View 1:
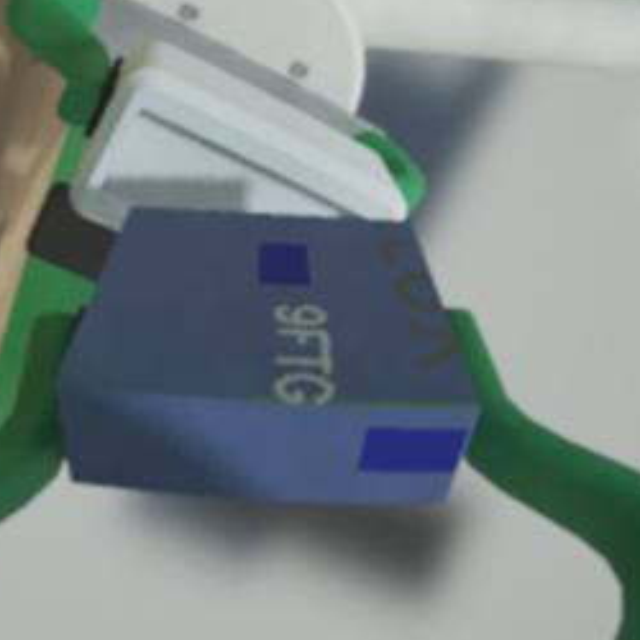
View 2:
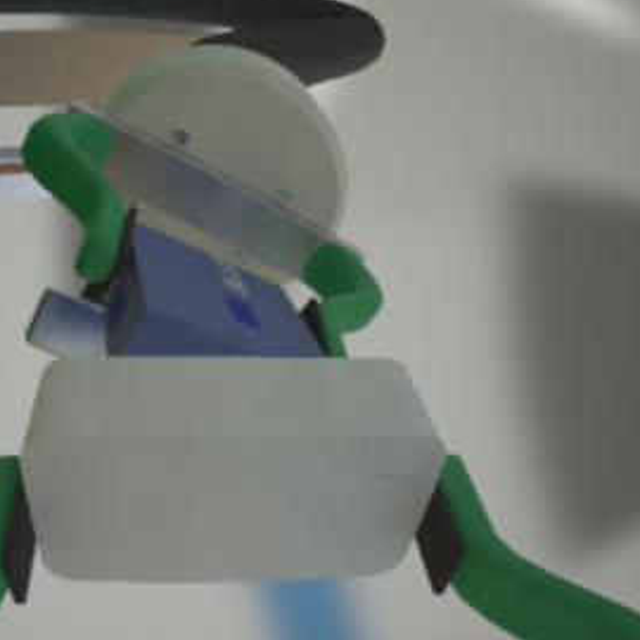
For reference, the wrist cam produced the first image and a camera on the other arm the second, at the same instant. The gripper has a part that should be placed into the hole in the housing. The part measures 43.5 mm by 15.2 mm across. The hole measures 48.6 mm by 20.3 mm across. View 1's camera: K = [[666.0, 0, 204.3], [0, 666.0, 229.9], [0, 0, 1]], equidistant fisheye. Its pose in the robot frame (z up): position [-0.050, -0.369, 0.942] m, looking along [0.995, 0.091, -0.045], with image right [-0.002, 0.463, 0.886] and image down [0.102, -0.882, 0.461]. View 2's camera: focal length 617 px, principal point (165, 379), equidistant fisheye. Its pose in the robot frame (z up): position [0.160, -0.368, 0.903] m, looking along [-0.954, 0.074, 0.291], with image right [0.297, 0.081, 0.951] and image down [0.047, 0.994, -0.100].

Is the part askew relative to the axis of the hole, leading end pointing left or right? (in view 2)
right

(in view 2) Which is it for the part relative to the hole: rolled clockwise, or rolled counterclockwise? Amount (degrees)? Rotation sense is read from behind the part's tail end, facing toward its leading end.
counterclockwise, 28°

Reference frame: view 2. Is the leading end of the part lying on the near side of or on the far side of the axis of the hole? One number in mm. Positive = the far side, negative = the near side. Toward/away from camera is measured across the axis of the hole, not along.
2.8

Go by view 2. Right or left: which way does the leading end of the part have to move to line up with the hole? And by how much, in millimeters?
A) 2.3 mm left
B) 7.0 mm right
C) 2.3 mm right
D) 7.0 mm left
A
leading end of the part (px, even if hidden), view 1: (268, 254)
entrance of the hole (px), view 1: (240, 214)
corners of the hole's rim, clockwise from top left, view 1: (141, 107), (381, 225), (321, 303), (91, 203)
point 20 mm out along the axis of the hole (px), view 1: (248, 280)
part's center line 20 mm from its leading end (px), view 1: (267, 328)
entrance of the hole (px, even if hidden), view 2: (224, 422)
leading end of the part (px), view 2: (233, 382)
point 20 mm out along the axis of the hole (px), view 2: (217, 354)
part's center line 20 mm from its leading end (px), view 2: (212, 327)
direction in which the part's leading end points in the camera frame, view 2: [0.13, 0.58, -0.81]
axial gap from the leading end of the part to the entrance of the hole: 14.3 mm
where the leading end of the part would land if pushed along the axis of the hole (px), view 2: (240, 433)
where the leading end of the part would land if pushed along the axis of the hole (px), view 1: (260, 210)
